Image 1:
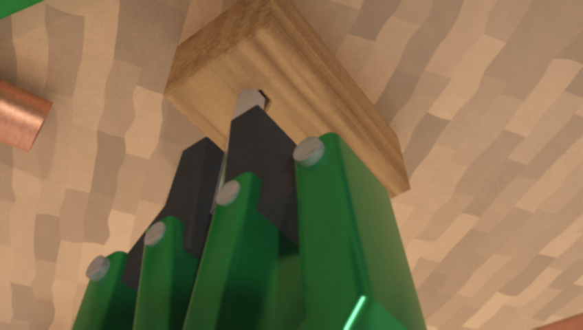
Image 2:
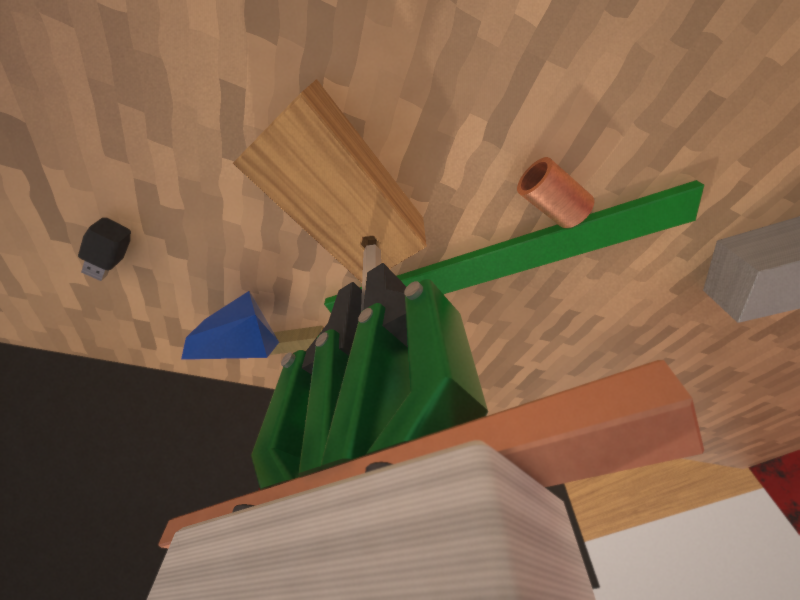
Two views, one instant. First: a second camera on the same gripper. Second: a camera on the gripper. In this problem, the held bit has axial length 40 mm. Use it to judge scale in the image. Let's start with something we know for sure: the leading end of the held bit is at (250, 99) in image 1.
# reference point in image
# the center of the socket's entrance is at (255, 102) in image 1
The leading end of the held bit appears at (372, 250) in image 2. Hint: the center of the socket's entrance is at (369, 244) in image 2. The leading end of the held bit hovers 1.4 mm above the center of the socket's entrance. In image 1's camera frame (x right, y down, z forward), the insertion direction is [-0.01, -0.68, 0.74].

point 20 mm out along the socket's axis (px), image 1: (251, 157)
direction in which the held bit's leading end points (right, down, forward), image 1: [0.04, -0.61, 0.79]
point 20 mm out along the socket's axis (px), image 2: (365, 276)
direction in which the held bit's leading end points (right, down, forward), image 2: [-0.06, -0.73, 0.68]
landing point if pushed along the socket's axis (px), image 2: (372, 248)
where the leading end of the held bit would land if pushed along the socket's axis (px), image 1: (251, 95)

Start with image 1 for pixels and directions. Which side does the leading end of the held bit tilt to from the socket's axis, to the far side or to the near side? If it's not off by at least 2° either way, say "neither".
far side

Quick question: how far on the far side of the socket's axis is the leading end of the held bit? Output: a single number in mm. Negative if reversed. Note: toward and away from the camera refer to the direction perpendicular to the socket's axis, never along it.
-1.9
